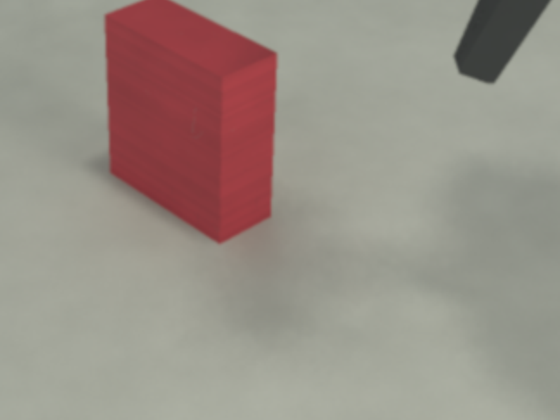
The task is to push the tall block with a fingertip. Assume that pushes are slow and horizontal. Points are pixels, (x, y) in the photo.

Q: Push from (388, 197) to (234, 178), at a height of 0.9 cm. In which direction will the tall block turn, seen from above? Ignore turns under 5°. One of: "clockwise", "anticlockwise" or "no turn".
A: clockwise
